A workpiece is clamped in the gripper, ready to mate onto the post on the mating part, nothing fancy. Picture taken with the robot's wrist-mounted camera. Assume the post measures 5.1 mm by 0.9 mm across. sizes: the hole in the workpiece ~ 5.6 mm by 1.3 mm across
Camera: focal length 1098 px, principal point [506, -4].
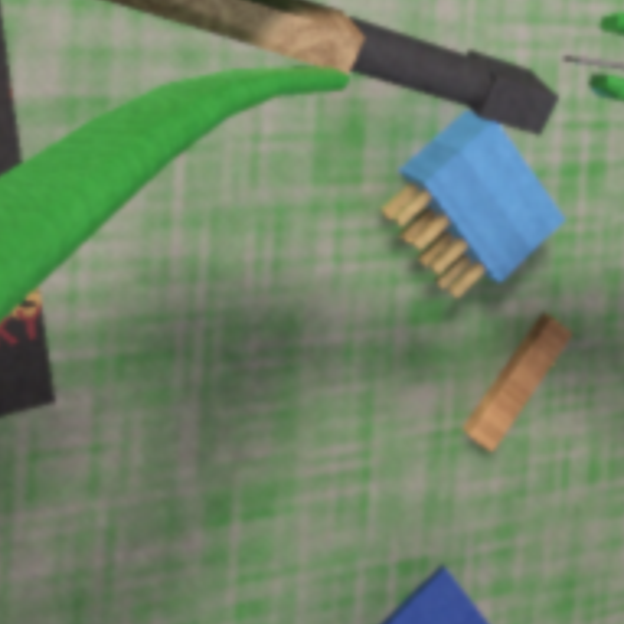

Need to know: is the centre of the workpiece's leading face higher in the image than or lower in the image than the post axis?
lower

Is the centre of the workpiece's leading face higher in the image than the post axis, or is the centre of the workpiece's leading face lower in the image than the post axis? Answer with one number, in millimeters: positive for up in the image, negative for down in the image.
-7.7

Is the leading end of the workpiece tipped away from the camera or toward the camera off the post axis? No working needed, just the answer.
away

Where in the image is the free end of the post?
[572, 59]

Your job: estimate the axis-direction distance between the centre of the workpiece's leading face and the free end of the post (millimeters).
2.7

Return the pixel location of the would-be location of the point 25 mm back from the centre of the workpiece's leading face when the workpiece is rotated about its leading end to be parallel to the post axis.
[396, 86]

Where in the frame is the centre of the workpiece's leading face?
[535, 101]

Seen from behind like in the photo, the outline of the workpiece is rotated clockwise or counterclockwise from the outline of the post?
clockwise

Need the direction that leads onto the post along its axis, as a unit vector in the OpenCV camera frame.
[0.87, 0.14, 0.47]

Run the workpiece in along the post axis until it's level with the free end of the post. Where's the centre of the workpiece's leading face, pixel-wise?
[549, 103]

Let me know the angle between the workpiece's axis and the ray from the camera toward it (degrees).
55.7

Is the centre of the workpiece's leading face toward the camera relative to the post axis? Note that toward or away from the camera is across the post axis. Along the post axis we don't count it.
no

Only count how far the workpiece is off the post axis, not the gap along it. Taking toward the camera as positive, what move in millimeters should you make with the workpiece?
5.4 mm

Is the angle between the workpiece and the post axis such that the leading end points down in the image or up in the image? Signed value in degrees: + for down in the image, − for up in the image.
9.1

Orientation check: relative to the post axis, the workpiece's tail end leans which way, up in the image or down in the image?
up

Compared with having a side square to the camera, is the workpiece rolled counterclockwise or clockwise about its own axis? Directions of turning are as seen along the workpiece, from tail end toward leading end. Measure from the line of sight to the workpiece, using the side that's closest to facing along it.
clockwise

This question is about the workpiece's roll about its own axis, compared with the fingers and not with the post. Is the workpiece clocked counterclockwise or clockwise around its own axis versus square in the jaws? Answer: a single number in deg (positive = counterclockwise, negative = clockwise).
-22.9
